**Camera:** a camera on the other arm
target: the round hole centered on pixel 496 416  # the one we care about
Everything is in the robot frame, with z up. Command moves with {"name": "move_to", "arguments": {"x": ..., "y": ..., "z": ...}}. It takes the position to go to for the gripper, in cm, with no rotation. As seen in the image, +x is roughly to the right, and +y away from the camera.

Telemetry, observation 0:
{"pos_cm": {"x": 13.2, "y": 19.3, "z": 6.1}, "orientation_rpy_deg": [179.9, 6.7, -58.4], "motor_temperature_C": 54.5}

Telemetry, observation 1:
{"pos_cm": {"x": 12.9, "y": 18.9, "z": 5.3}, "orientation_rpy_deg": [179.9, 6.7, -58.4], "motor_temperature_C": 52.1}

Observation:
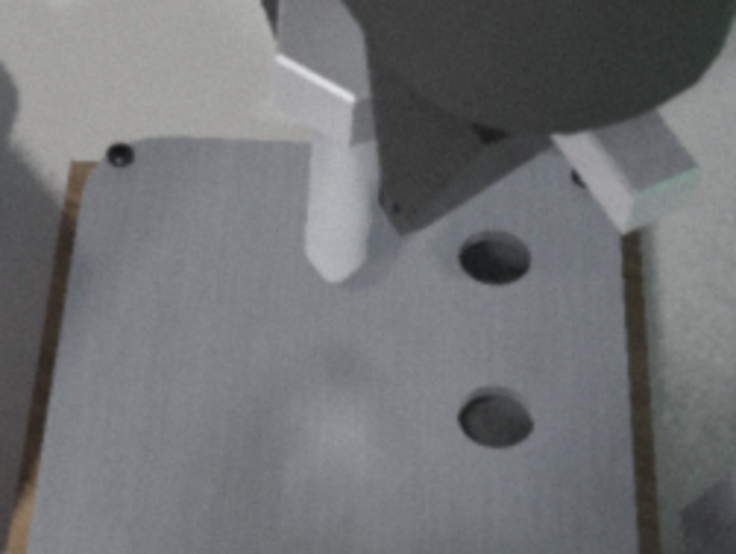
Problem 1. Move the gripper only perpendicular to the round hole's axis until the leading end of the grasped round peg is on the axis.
{"name": "move_to", "arguments": {"x": 15.5, "y": 17.0, "z": 5.3}}
